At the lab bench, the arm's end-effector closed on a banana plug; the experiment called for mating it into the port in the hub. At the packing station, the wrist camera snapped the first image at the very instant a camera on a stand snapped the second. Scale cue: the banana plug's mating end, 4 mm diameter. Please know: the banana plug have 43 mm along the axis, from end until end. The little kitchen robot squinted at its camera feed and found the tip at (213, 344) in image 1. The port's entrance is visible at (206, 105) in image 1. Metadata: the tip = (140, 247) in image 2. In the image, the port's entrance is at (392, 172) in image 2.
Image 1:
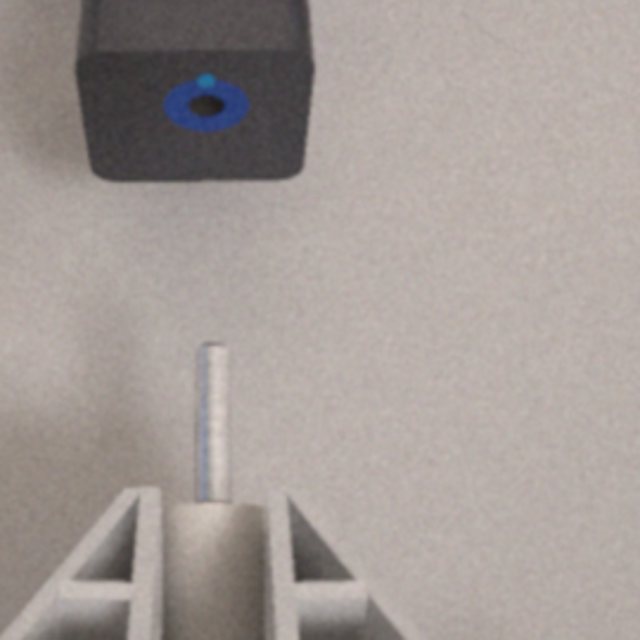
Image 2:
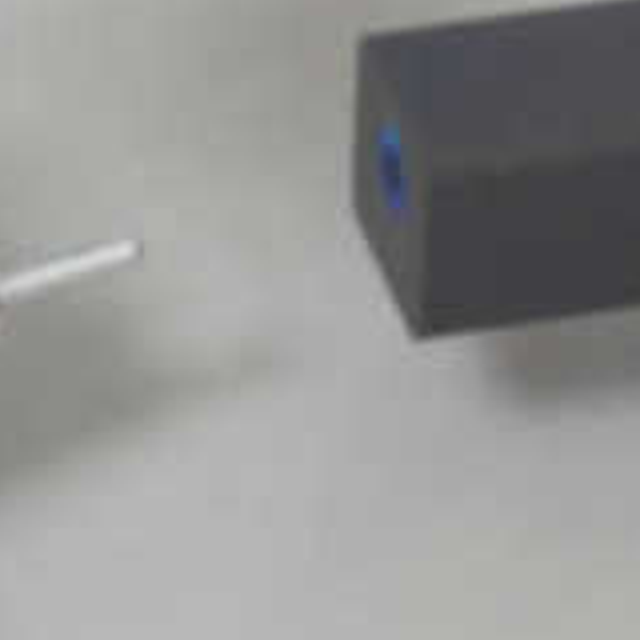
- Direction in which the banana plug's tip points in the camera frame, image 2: [0.95, -0.29, -0.04]
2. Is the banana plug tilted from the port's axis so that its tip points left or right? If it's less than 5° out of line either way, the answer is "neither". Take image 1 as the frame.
neither
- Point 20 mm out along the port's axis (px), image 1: (207, 249)
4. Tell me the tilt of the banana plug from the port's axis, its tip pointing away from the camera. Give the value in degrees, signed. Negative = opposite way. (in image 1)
-12
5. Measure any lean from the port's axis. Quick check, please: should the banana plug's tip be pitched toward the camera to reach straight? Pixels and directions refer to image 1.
No
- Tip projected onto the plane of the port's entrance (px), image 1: (210, 130)
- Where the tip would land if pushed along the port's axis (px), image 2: (392, 209)
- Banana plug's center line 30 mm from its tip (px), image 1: (213, 619)
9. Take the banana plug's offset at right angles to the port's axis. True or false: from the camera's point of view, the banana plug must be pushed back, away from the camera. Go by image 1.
False
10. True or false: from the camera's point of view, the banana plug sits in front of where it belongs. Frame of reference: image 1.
False
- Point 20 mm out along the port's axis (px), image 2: (220, 198)
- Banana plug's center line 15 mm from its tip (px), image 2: (13, 286)
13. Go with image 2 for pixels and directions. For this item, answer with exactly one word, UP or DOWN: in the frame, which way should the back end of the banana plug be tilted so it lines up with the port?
UP
